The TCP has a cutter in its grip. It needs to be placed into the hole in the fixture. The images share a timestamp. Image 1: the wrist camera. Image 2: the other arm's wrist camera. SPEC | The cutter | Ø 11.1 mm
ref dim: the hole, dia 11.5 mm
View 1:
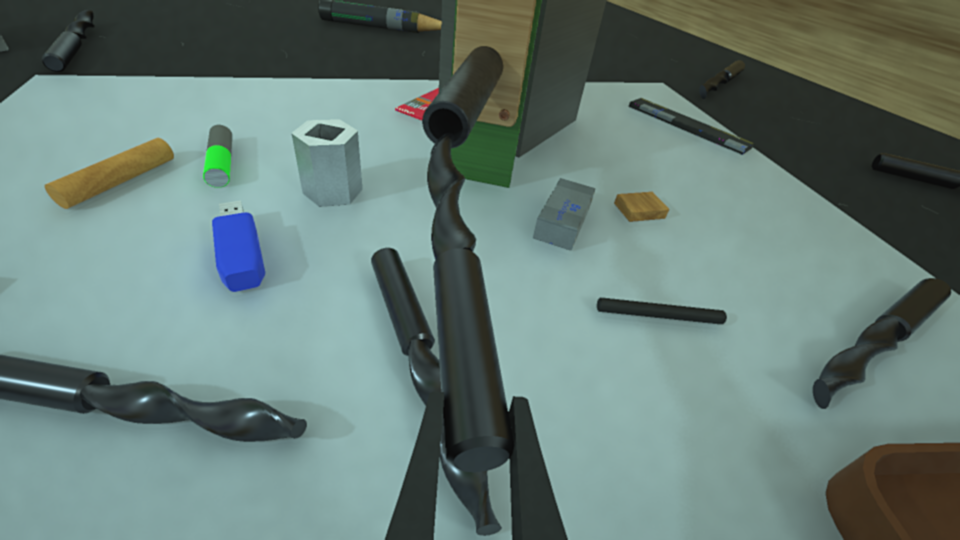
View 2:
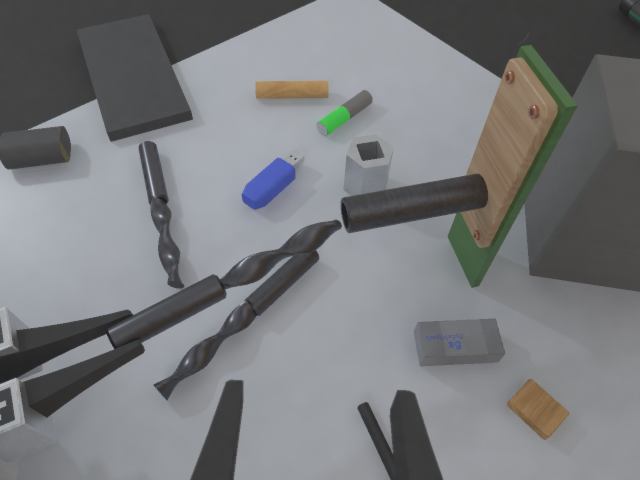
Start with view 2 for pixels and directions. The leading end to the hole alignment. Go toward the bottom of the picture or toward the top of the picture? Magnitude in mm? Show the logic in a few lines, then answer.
Leading end at (336, 224), hole at (345, 215)
Gap along the axis ≈ 3.5 mm
Pushed straight in, it lands at (344, 223)
Its miss has a component of 7.4 px toward the bottom of the picture
Scale that way ≈ 2.29 px/mm
Offset = 7.4 / 2.29 = 3.2 mm
Answer: 3.2 mm up
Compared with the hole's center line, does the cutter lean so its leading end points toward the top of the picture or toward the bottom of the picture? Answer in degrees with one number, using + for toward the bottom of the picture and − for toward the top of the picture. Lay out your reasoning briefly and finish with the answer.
Leading end at (336, 224)
50 mm back along its center line: (235, 277)
If it were straight, that would be at (223, 246)
The difference has a component of 32.6 px toward the bottom of the picture
At about 2.4 px/mm, that's 32.6 / 2.4 = 13.6 mm
Its tail end leans asin(13.6 / 50) = 16° that way, so its leading end points toward the top of the picture
Answer: -16
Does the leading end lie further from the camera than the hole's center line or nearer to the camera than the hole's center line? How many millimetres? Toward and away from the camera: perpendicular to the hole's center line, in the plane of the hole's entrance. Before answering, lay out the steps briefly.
View 2: leading end at (336, 224), hole at (345, 215)
View 1: leading end at (442, 146), hole at (445, 125)
Let g be the gap along the axis, d the offset away from view 2's camera, and s the offset downward in view 2
s ≈ 3.2 mm
In view 2 it looks 4.3 mm out along the axis: 0.98 g + 0.21 d = 4.3
In view 1 it looks 5.8 mm out along the axis: 0.47 g + 0.87 d + 0.12 s = 5.8
Solving: g = 3.5 mm, d = 4.4 mm
Answer: 4.4 mm further
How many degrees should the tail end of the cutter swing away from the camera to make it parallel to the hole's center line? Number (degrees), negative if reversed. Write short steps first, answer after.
If it were straight, the cutter would be seen about 79° from end-on
It's seen about 69° from end-on
Its tail end leans 79 - 69 = 10° nearer to the camera, so its leading end points further from the camera
Answer: 10
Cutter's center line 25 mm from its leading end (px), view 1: (447, 189)
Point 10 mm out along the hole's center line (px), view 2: (322, 219)
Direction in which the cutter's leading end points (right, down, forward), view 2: [0.84, -0.44, 0.32]
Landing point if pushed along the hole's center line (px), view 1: (445, 141)
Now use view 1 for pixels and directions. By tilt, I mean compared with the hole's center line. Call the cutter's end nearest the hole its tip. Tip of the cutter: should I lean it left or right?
Right.
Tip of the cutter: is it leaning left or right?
Left.
